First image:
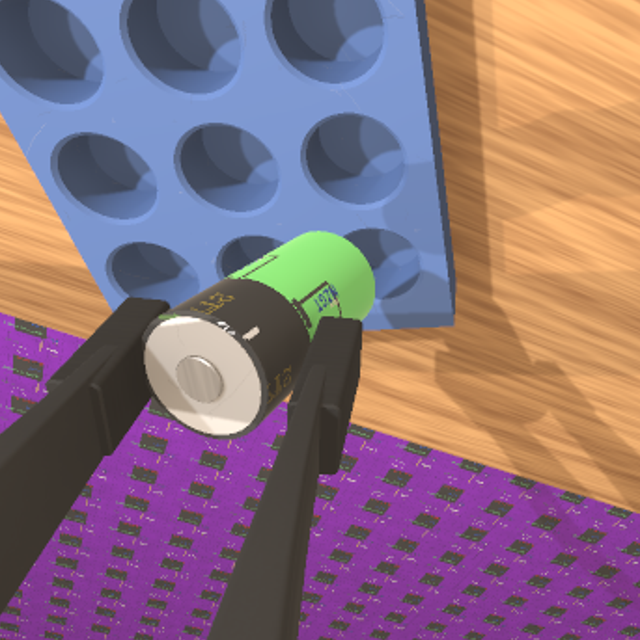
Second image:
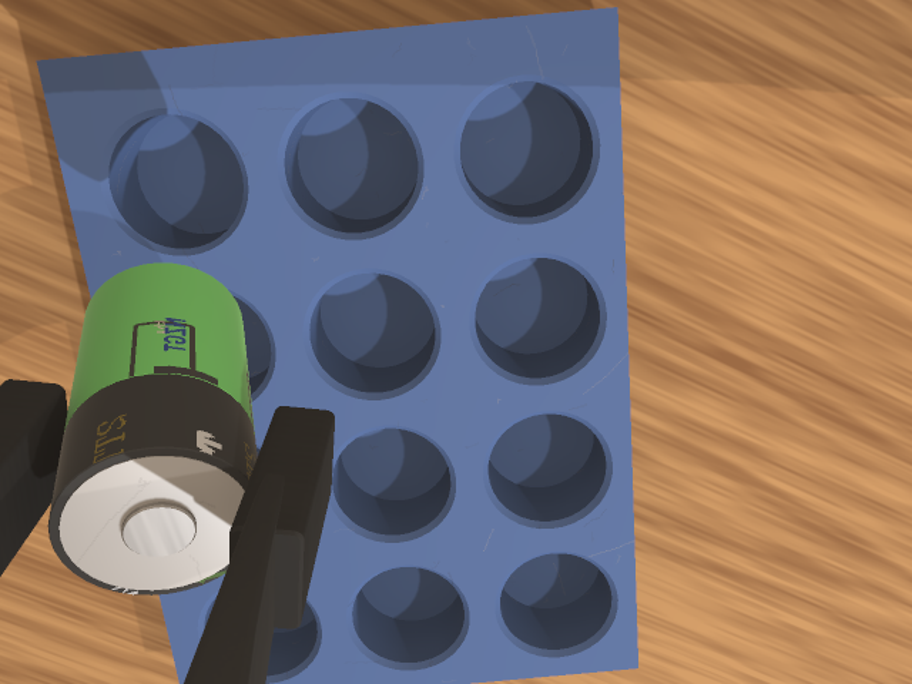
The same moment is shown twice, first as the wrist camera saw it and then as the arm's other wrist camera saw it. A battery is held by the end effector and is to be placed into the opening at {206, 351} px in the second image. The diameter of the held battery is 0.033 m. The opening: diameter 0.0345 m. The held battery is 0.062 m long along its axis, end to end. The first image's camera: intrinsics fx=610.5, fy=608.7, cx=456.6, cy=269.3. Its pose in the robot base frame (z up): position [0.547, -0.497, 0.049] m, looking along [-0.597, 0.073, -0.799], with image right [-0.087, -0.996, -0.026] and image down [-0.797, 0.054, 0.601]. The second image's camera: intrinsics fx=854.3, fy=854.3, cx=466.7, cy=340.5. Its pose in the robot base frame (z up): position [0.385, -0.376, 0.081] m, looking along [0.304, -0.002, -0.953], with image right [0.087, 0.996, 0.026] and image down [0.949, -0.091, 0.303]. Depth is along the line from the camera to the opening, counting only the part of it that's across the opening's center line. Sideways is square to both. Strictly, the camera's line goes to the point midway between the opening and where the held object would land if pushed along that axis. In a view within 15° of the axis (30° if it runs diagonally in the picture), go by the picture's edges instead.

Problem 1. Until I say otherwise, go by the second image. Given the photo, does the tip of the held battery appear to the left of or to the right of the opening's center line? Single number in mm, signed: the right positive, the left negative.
3.9

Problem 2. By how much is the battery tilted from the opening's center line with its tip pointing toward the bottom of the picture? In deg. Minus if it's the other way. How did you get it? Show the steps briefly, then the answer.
Tip at (165, 328)
50 mm back along its center line: (161, 481)
If it were straight, that would be at (71, 416)
The difference has a component of 75.0 px toward the bottom of the picture
At about 5.47 px/mm, that's 75.0 / 5.47 = 13.7 mm
Its rear end leans asin(13.7 / 50) = 16° that way, so its tip points toward the top of the picture
Final answer: -16

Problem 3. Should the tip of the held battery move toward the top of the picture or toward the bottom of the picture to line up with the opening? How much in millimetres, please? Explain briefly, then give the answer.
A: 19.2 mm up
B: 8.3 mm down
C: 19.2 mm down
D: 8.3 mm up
Tip at (165, 328), opening at (206, 351)
Gap along the axis ≈ 42.0 mm
Pushed straight in, it lands at (214, 282)
Its miss has a component of 68.6 px toward the top of the picture
Scale that way ≈ 3.58 px/mm
Offset = 68.6 / 3.58 = 19.2 mm
Final answer: C

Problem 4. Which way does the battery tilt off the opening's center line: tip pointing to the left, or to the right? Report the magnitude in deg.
left, 14°
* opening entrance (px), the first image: (354, 164)
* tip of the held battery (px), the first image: (326, 281)
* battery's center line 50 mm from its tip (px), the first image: (231, 355)
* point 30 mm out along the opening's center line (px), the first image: (339, 208)
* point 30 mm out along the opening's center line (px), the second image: (173, 390)
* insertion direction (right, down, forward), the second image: [-0.03, -0.30, 0.95]
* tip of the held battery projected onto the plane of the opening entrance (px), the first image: (349, 211)
